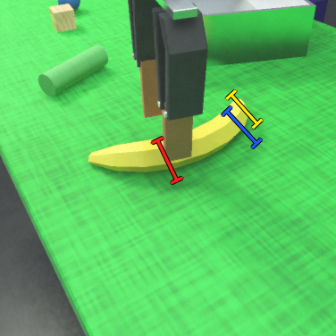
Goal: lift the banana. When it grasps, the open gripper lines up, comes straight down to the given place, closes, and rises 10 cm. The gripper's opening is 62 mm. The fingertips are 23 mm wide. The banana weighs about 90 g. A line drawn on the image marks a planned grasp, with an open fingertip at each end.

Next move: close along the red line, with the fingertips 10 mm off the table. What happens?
It's held firmly, and lifts cleanly.
